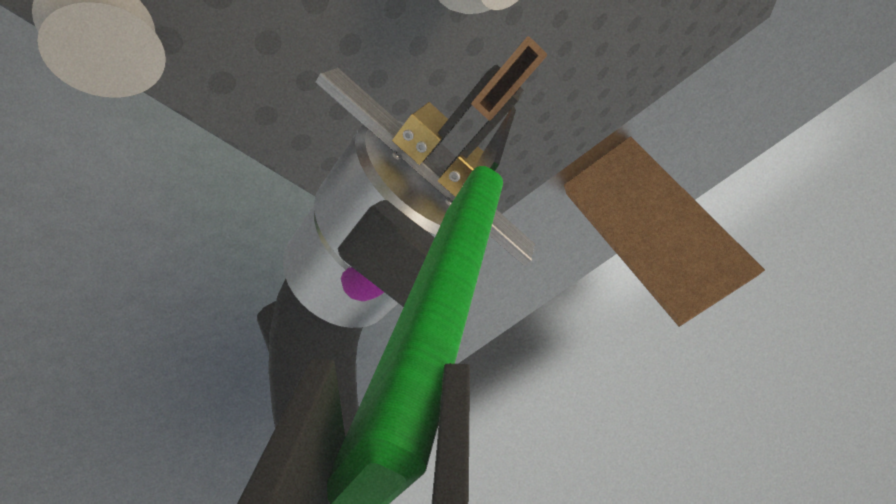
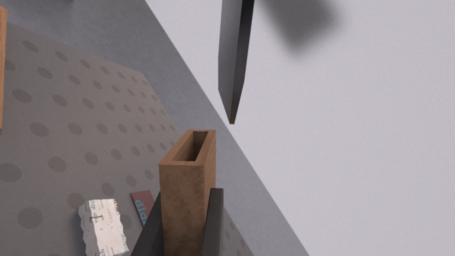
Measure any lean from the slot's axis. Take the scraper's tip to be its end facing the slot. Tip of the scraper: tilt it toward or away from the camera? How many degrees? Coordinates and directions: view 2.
Toward, 12.6°
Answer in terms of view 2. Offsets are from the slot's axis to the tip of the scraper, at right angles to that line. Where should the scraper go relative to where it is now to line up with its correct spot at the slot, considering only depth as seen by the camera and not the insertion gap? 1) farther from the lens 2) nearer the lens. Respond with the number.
1
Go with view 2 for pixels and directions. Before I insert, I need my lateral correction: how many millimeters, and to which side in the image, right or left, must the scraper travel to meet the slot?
7.5 mm, left
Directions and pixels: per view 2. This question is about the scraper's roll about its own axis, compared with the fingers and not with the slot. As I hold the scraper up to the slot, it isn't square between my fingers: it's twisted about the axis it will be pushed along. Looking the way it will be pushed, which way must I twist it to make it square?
Counterclockwise
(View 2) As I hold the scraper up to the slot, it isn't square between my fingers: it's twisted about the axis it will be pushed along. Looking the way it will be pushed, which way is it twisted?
Clockwise
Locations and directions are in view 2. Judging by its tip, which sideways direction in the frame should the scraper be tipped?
Right
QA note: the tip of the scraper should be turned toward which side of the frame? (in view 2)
Right
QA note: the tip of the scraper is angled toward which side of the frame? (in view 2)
Left
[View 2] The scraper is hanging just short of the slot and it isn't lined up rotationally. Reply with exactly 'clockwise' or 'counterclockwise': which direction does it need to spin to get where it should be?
clockwise
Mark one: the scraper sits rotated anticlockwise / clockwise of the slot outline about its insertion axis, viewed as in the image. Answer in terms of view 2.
anticlockwise
